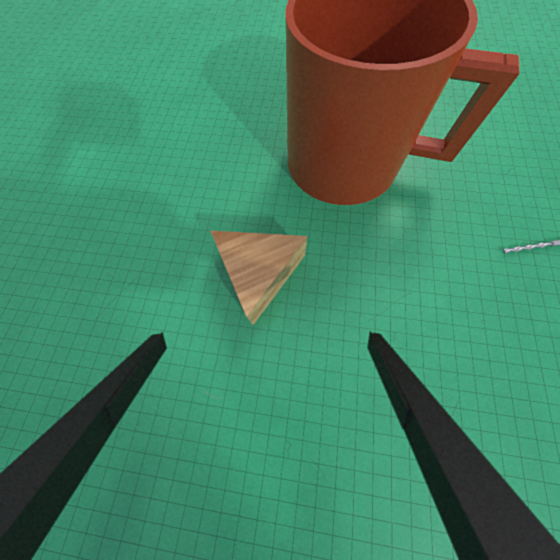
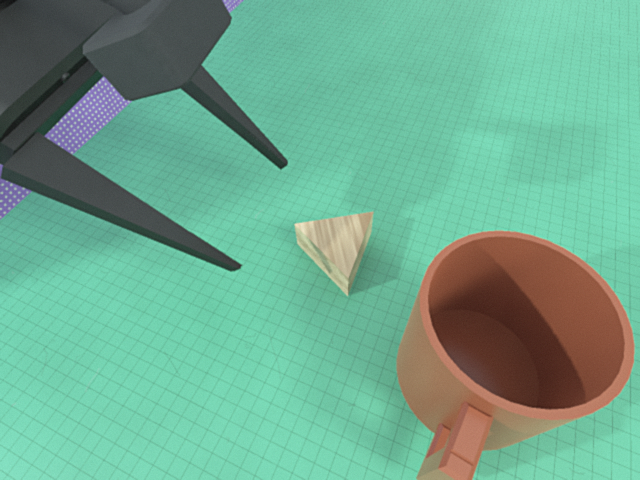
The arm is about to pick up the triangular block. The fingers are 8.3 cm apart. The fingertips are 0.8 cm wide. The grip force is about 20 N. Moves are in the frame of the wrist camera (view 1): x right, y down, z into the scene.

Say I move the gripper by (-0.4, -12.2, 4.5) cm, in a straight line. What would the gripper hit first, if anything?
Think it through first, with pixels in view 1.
Path of the gripper's tip: (265, 339) to (263, 113)
Height above the table: 4.8 cm to 4.8 cm
After 10.0 cm, a finger hits the mug at (345, 143).
Answer: The mug
